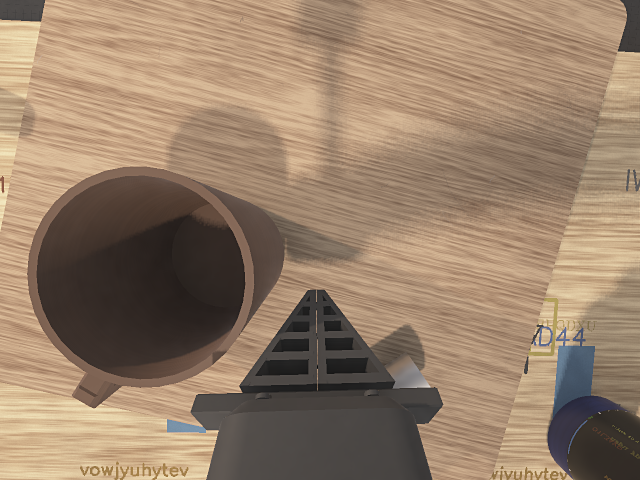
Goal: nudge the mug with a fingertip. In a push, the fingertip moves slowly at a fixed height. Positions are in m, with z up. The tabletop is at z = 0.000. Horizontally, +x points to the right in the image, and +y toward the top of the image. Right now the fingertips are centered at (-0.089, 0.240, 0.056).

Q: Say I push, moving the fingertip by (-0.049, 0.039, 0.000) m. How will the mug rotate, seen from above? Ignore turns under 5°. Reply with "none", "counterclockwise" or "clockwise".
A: counterclockwise

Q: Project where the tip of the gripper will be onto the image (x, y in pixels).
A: (224, 224)

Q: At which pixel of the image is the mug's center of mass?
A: (199, 269)

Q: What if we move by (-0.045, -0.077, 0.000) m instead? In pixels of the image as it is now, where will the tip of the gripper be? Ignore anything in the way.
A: (236, 432)

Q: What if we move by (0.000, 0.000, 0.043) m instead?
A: (316, 329)

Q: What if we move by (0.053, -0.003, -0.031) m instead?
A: (393, 286)

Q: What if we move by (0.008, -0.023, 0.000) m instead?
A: (331, 337)
